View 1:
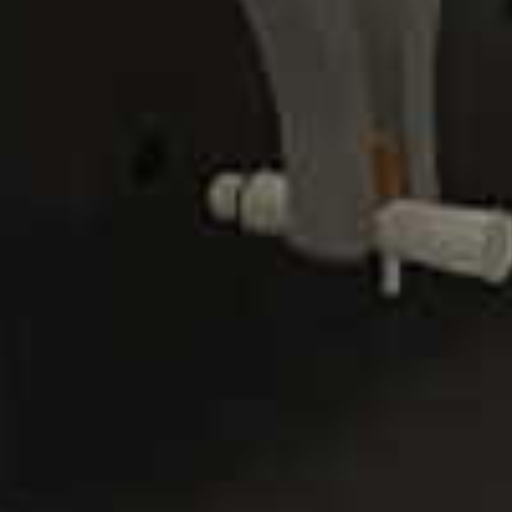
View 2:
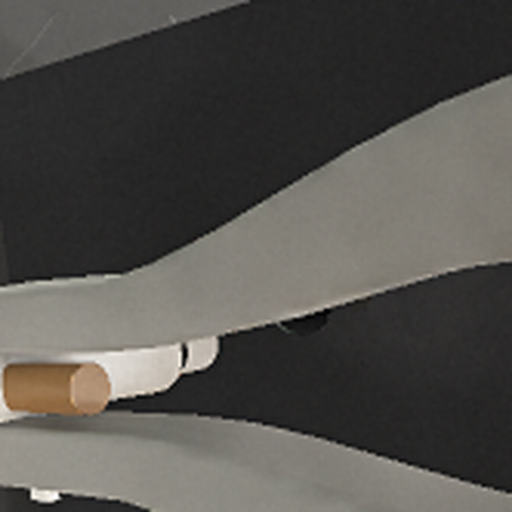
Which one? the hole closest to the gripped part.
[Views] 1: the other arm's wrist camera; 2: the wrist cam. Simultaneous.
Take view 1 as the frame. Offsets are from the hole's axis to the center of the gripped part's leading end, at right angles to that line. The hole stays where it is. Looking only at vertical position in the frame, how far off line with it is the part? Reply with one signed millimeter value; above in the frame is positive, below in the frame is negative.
-2.5 mm

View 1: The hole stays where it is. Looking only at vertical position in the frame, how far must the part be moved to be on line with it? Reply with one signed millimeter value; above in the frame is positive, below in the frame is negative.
+2.5 mm

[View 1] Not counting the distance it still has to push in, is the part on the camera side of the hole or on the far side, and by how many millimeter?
On the far side, 3.6 mm.
